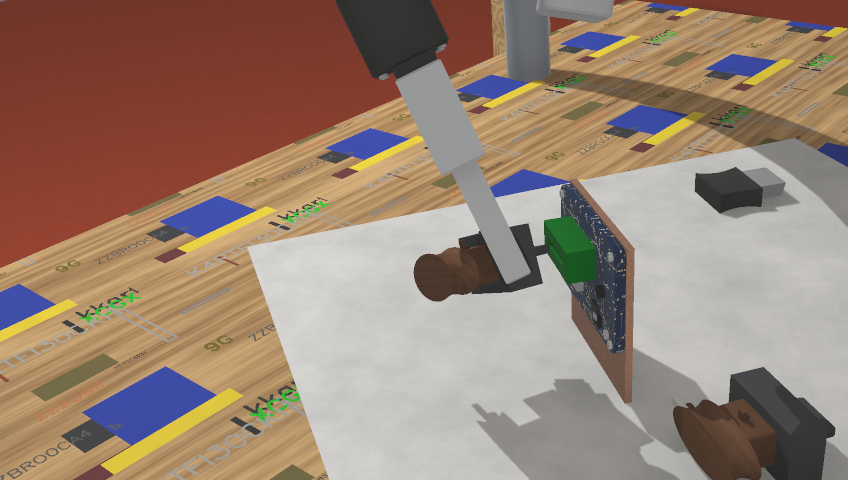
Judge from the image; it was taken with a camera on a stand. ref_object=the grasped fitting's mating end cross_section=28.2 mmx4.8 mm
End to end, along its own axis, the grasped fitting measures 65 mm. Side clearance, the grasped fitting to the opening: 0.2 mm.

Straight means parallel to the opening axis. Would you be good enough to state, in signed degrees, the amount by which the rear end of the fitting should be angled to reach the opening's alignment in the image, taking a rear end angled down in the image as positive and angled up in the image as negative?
-5°
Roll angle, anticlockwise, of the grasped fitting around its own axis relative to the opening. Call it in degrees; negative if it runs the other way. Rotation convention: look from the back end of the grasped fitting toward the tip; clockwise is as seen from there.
27
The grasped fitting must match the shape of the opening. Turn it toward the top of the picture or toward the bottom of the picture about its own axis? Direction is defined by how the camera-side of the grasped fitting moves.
Down
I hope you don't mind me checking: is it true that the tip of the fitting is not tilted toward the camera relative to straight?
Yes
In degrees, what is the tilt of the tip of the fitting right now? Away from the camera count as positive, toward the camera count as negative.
+12°
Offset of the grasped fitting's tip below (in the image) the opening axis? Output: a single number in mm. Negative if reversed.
-2.4
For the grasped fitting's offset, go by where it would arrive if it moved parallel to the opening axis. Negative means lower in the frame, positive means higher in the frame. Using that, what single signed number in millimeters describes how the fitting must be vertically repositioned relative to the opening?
-2.4 mm
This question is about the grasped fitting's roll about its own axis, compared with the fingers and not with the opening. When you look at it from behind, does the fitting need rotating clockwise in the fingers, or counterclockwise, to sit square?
clockwise
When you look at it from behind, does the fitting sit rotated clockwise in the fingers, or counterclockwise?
counterclockwise
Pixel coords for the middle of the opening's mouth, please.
(555, 251)
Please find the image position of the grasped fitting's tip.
(538, 249)
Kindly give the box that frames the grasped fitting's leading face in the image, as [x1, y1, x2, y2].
[527, 244, 550, 254]
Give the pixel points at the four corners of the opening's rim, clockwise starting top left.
(547, 236), (562, 258), (562, 267), (547, 244)
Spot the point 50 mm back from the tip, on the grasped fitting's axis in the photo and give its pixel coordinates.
(457, 271)
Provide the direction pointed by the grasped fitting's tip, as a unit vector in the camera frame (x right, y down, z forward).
[0.91, -0.23, 0.34]
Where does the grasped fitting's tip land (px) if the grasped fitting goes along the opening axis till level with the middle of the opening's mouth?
(553, 247)
